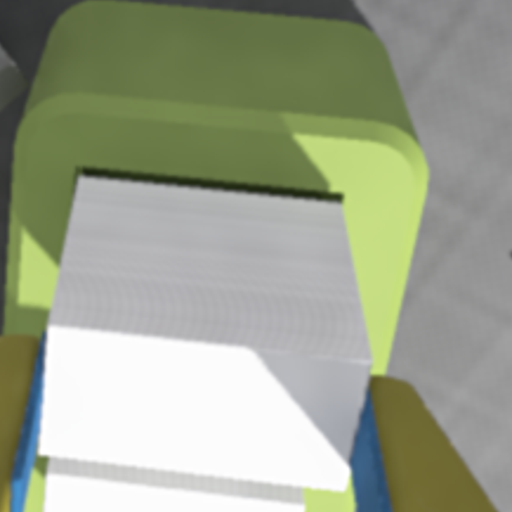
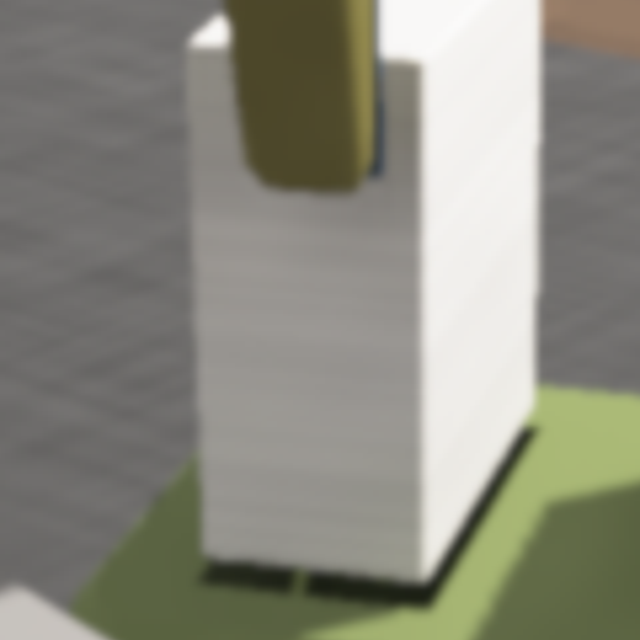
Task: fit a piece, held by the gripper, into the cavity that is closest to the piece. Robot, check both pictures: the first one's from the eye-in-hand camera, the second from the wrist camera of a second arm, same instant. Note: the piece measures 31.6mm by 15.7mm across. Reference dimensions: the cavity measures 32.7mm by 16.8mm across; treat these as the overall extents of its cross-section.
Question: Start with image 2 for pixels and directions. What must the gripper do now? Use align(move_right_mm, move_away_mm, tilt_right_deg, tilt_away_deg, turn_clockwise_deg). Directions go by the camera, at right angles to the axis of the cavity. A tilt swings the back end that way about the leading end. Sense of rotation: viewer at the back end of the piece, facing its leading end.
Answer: align(0.0, -0.1, 0, 0, 0)
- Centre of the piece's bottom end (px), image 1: (201,246)
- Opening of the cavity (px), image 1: (200,240)
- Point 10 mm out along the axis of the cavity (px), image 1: (200,278)
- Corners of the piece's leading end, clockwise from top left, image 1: (79,175), (341,202), (319,315), (69,288)
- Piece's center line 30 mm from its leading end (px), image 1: (199,377)
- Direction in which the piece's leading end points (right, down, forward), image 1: [0.13, -0.48, 0.86]
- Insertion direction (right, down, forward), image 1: [0.13, -0.48, 0.86]
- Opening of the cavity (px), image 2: (377,501)
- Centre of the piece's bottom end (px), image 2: (377,479)
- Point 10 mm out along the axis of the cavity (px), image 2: (376,373)
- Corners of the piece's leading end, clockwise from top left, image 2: (335,388), (532,408), (425,584), (204,558)
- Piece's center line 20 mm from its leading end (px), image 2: (375,216)
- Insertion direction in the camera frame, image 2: [0.01, 0.90, 0.44]
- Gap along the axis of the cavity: 2 mm
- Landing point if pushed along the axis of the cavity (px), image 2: (377,500)
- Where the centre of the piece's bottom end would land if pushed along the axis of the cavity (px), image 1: (201,240)
